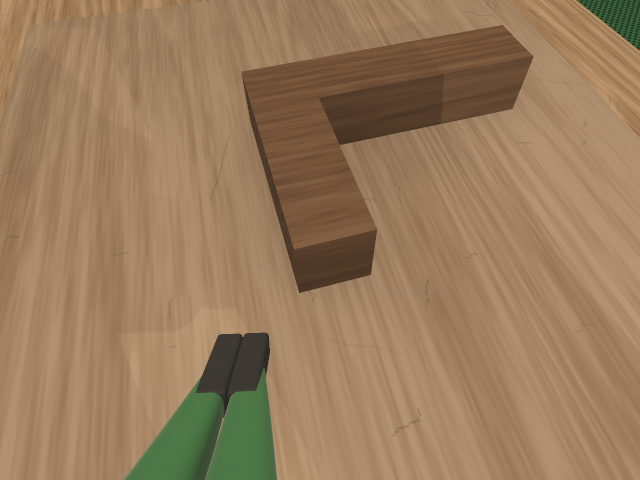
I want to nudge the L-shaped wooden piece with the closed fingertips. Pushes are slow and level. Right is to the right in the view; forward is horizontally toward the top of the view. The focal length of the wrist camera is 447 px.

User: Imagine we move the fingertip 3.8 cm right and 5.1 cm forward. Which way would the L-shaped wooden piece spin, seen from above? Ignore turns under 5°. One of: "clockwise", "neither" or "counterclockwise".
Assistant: counterclockwise

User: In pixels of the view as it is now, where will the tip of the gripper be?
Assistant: (366, 203)

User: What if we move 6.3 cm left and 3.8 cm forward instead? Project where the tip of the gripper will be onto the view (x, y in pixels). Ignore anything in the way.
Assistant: (67, 237)
